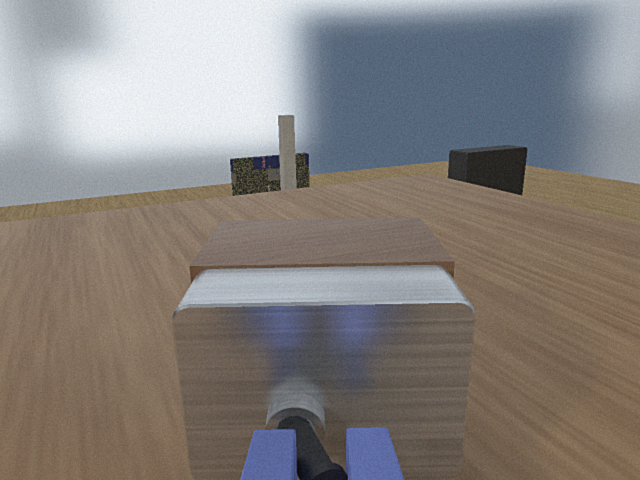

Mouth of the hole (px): [294, 432]
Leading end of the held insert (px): [297, 436]
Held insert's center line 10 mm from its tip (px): [313, 467]
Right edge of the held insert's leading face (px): [313, 433]
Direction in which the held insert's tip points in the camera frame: [-0.36, -0.25, 0.90]
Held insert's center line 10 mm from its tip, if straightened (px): [296, 470]
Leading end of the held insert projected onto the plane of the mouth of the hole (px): [298, 429]
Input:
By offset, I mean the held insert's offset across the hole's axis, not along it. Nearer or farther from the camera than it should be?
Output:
nearer
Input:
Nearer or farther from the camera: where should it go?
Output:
farther
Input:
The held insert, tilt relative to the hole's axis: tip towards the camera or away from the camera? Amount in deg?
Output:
Away, 3°
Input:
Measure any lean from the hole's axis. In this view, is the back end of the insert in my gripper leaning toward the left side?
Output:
No
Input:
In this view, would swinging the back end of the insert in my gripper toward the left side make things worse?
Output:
No
